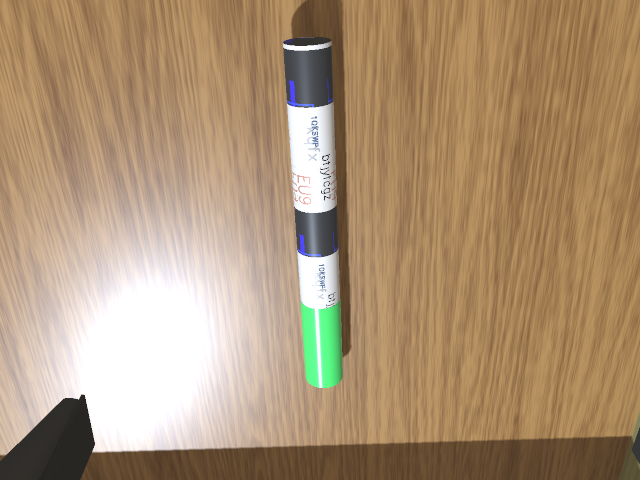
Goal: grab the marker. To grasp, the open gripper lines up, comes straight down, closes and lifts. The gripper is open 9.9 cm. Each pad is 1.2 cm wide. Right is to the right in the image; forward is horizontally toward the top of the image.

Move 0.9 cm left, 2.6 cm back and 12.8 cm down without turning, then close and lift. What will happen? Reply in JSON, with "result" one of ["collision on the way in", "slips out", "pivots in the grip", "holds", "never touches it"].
{"result": "holds"}

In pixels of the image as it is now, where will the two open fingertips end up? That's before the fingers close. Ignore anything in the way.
[188, 228] and [445, 232]
